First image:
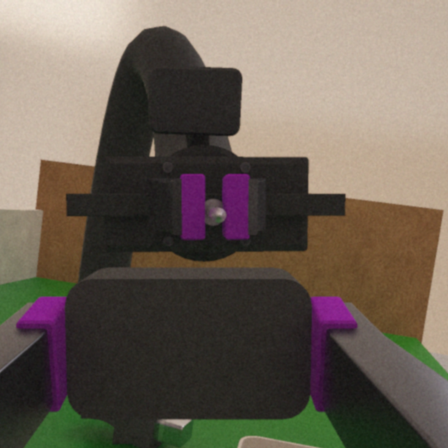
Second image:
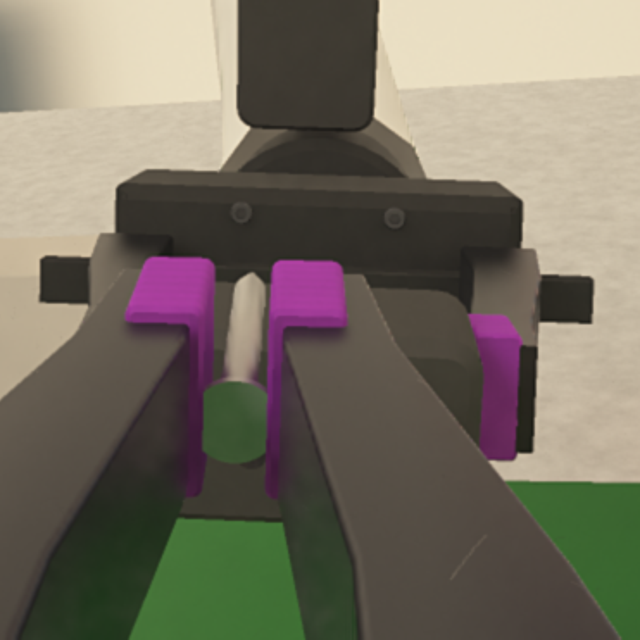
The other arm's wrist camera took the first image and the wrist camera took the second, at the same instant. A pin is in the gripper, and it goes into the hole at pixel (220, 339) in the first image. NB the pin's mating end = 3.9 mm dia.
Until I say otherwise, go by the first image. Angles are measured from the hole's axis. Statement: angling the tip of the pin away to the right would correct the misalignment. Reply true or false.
false
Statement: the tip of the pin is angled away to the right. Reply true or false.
true
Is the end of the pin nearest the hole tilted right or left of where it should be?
right
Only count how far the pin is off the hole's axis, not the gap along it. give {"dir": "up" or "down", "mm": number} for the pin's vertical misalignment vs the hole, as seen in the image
{"dir": "up", "mm": 29.8}
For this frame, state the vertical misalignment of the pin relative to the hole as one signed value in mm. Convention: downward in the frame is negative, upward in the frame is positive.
+29.8 mm
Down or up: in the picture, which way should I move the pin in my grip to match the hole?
down
